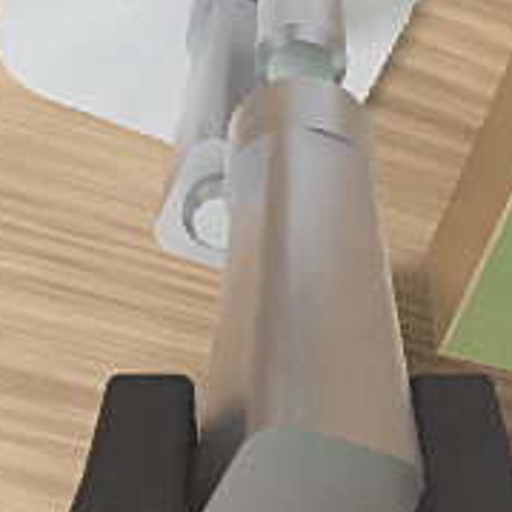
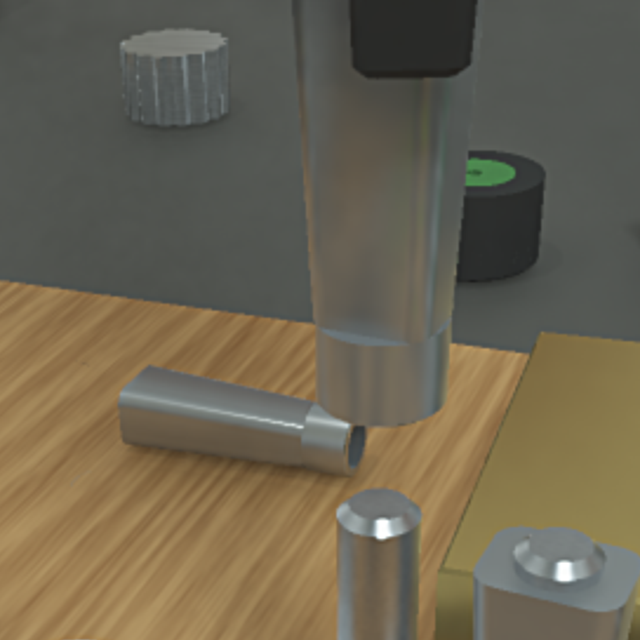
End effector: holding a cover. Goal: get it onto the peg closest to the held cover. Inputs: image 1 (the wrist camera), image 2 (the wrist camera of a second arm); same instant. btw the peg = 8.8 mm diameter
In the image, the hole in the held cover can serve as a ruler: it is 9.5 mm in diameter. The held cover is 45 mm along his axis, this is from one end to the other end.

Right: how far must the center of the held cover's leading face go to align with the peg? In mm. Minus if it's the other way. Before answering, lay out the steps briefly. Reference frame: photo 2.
Leading end at [381, 397], peg at [379, 504]
Gap along the axis ≈ 12.2 mm
Pushed straight on, it lands at [379, 504]
Its miss has a component of 0.0 px left
Scale that way ≈ 9.76 px/mm
Offset = 0.0 / 9.76 = 0.0 mm
Final answer: 0.0
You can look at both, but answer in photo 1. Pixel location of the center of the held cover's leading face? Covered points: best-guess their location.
[300, 139]
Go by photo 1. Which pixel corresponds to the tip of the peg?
[300, 70]
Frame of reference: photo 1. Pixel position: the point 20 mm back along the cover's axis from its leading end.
[300, 279]
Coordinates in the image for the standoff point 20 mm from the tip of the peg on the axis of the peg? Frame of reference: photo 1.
[300, 189]
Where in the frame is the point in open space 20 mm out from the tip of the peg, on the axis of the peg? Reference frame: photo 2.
[382, 322]
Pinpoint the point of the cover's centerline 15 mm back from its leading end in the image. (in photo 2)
[383, 249]
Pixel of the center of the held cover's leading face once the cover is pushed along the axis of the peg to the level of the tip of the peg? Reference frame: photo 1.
[300, 70]
